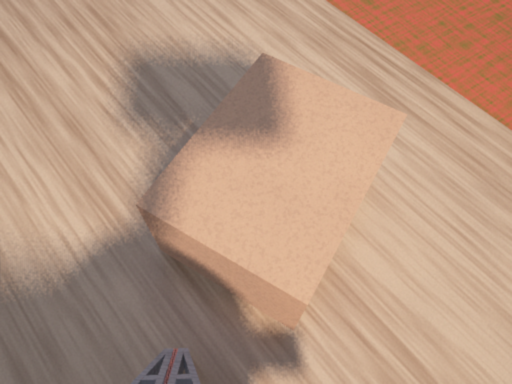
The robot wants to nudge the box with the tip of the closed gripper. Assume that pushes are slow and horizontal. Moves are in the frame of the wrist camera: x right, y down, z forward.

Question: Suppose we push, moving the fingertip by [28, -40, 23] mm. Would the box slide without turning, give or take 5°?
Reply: Yes.

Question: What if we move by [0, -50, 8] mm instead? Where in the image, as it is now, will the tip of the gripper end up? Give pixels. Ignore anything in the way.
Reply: [180, 225]
